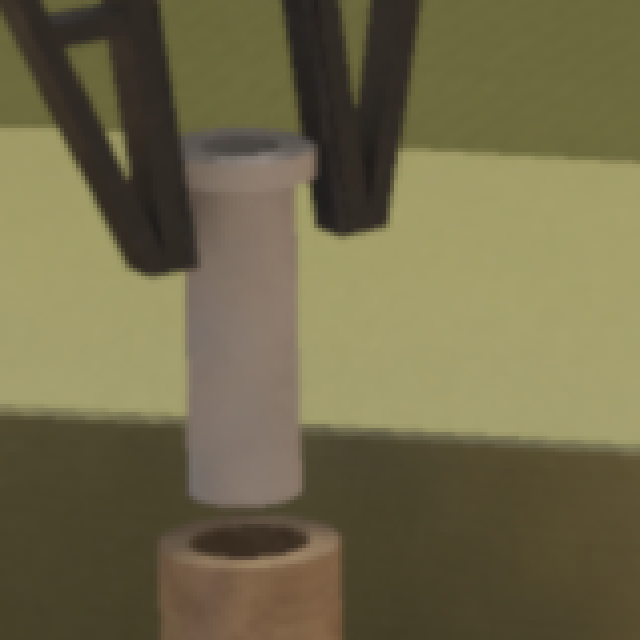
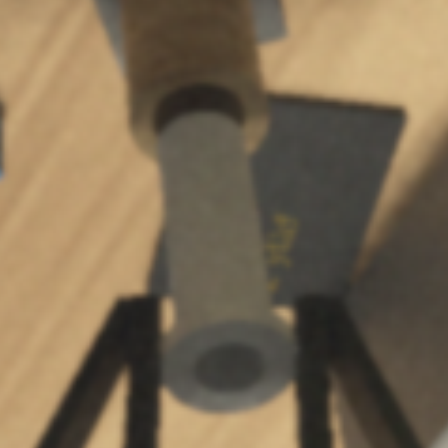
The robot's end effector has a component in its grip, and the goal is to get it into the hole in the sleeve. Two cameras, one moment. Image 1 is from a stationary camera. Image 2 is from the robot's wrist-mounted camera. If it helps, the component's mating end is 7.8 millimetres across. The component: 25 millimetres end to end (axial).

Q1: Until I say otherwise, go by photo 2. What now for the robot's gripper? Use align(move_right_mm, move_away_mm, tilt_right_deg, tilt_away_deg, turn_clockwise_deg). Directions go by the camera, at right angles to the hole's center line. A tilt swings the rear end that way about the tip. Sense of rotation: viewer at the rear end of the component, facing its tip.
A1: align(0.1, 0.2, 0, 0, 0)

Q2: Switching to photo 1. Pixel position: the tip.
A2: [245, 490]

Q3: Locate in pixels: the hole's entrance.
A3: [249, 541]

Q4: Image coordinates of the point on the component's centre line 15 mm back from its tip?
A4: [241, 287]

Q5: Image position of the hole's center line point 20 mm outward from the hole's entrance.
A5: [241, 271]

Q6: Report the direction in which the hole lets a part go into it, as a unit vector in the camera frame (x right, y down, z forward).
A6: [-0.03, 0.96, 0.27]

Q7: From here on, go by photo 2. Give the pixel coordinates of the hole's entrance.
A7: [199, 119]

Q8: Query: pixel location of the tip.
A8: [201, 146]

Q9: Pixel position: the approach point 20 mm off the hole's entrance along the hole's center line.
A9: [219, 281]

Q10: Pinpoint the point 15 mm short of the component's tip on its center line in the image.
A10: [217, 270]

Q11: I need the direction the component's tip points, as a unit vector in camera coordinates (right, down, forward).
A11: [-0.10, -0.59, 0.80]

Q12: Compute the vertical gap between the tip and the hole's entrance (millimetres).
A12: 3.8

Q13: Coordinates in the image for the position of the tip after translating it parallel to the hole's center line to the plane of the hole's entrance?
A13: [197, 118]

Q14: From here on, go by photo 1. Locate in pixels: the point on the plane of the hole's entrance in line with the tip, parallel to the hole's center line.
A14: [246, 541]
